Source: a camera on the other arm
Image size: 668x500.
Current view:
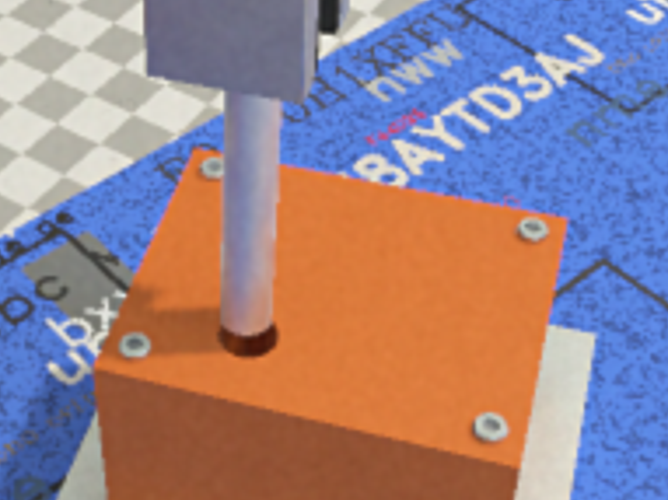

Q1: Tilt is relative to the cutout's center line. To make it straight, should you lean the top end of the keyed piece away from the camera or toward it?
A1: toward

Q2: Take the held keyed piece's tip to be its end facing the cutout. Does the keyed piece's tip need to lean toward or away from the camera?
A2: It needs to lean away from the camera.

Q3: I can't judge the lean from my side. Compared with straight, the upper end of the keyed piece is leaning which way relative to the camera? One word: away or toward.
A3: away

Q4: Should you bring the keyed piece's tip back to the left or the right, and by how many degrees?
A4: The right, 2°

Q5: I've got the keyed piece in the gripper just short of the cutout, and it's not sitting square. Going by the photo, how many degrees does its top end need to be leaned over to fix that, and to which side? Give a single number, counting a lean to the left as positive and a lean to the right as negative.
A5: 2°
